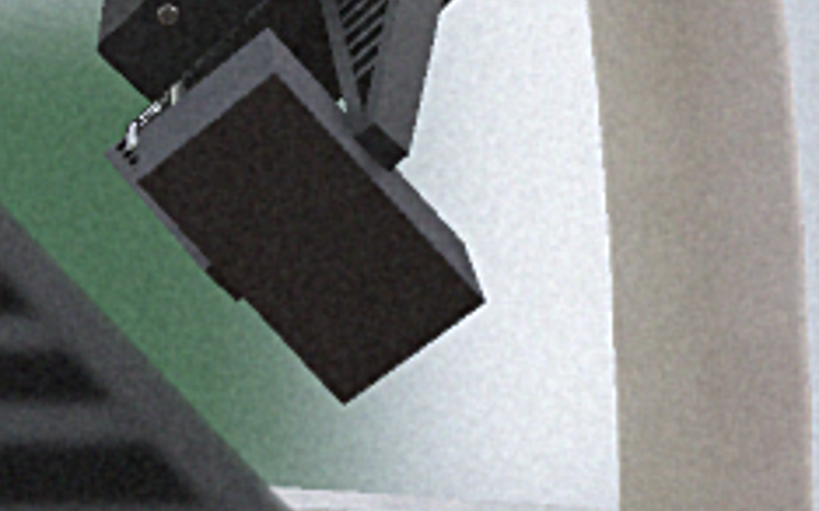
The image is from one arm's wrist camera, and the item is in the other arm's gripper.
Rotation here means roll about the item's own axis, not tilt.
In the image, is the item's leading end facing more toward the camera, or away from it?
Toward

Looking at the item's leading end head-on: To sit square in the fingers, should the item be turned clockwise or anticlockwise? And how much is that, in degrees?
Anticlockwise, 4 degrees
